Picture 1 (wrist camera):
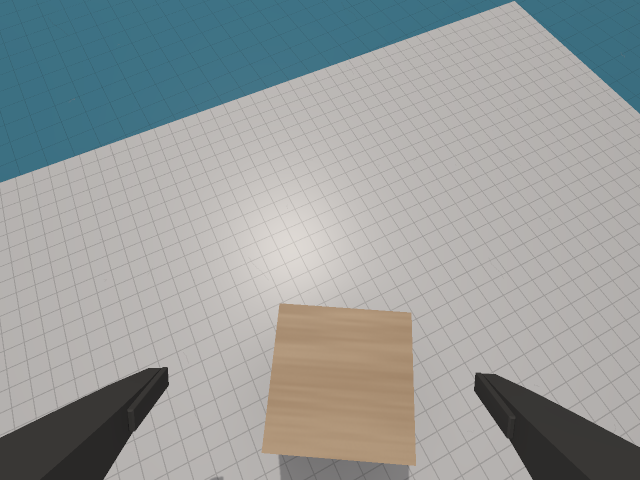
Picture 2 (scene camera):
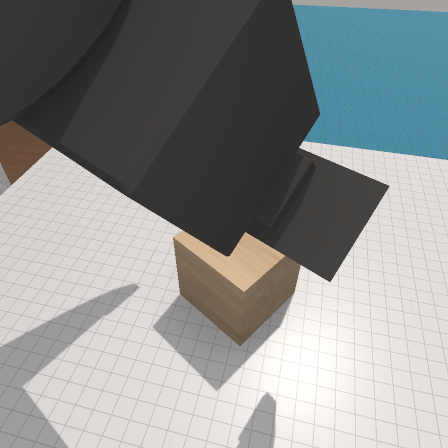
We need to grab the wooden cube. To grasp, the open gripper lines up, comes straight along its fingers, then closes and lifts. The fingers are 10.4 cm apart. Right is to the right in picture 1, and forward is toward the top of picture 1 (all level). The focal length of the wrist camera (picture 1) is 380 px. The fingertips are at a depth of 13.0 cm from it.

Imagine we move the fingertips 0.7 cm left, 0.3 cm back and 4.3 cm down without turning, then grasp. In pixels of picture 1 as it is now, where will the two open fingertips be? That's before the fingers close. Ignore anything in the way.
[187, 392] and [423, 396]

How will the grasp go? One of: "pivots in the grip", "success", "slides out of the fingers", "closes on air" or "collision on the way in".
success

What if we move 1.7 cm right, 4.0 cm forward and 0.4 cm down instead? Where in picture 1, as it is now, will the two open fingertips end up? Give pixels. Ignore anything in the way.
[232, 270] and [495, 274]

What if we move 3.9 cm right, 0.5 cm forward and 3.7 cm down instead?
[291, 372] and [531, 376]

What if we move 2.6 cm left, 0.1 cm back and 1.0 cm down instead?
[107, 382] and [393, 387]

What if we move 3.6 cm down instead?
[199, 384] and [442, 388]

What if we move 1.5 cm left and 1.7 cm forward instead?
[134, 326] and [423, 331]

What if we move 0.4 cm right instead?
[180, 375] and [486, 381]
